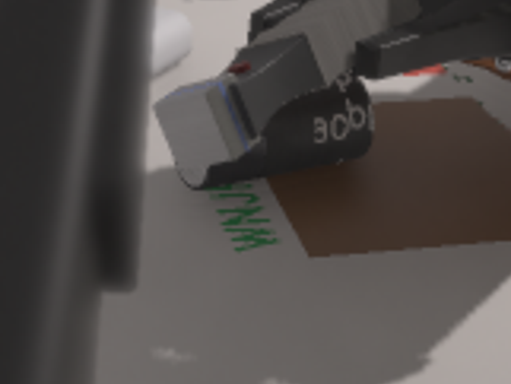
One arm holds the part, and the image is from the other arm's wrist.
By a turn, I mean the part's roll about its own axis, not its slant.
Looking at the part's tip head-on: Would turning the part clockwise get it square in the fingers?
Yes
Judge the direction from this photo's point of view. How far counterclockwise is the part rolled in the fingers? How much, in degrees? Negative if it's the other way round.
28
